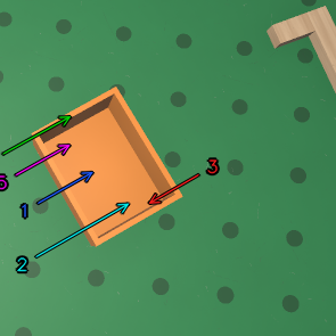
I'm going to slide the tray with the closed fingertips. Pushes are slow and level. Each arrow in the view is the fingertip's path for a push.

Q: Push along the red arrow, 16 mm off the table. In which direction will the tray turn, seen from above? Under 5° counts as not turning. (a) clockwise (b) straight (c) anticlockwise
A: a
